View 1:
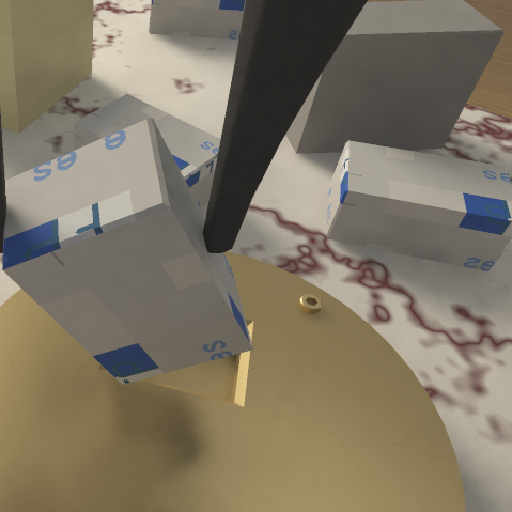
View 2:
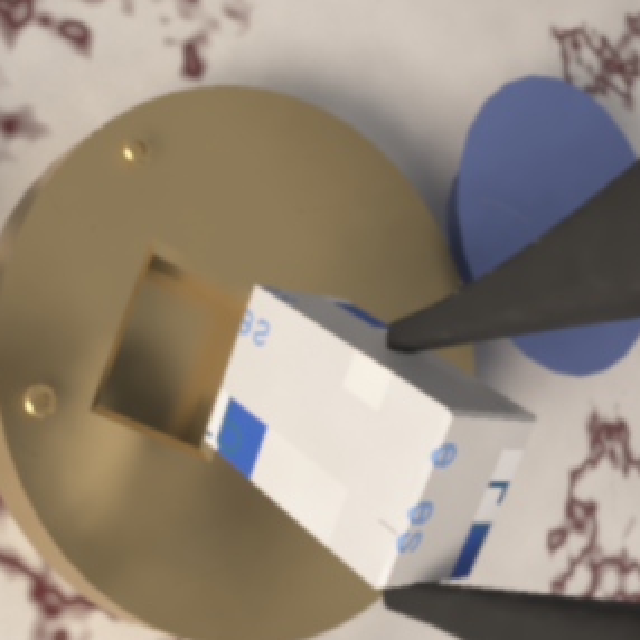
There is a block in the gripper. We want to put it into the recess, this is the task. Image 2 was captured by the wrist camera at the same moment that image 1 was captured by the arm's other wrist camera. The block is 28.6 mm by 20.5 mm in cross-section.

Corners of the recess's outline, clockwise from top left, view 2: [157, 251], [252, 302], [204, 449], [102, 404]
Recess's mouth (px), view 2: [180, 350]
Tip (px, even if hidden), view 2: [273, 366]
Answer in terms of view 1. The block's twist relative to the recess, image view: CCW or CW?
CCW
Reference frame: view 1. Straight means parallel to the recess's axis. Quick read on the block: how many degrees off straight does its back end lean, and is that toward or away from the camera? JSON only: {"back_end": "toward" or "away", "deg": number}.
{"back_end": "toward", "deg": 15}
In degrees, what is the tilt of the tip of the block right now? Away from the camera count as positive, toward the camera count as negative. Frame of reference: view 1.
+15°
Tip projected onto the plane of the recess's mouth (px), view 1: [168, 374]
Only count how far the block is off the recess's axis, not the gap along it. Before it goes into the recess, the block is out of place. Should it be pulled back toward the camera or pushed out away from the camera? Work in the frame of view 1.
Pushed out
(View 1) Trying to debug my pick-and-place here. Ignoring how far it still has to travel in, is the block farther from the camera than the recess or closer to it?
Closer
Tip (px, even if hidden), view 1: [178, 327]
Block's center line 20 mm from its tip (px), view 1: [143, 280]
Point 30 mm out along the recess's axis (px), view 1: [196, 260]
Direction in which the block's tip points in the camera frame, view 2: [-0.65, -0.47, 0.59]
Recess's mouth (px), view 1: [178, 344]
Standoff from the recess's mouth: 18 mm
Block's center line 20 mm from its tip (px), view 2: [341, 416]
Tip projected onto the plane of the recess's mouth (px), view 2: [220, 374]
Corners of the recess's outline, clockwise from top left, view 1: [129, 298], [245, 324], [235, 397], [108, 364]
